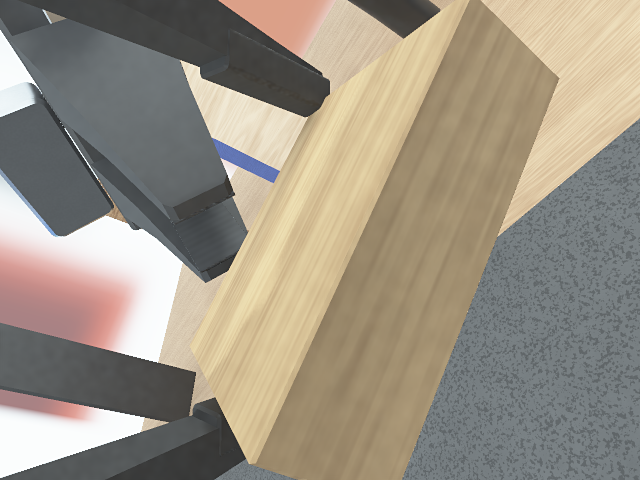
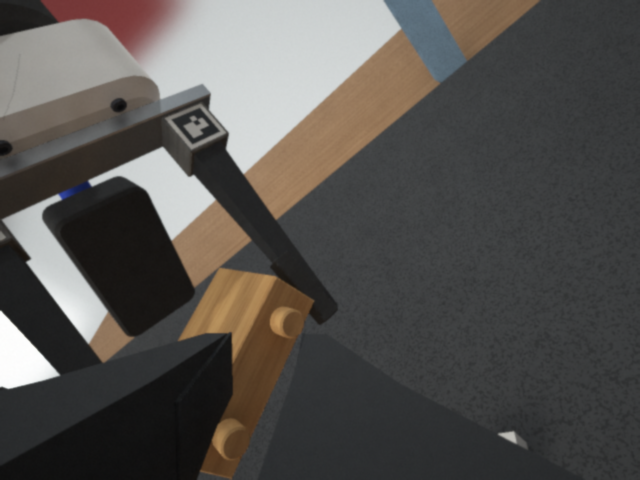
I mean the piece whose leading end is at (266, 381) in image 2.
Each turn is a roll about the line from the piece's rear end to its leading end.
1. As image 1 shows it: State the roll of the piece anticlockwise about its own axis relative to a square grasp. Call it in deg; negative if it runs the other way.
-27

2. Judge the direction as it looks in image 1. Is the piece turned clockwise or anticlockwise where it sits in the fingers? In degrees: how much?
27 degrees clockwise

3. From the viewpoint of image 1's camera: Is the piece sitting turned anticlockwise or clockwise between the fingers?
Clockwise
